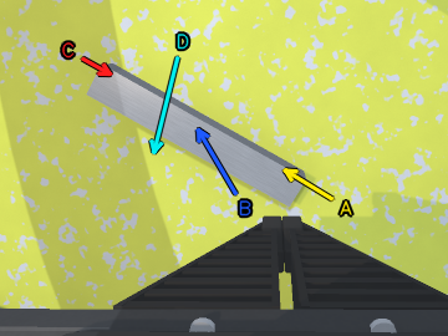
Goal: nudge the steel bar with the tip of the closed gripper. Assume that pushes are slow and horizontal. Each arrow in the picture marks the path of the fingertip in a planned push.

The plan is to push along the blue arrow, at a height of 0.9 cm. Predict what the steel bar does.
It slides, and turns counterclockwise by about 15° (seen from above).
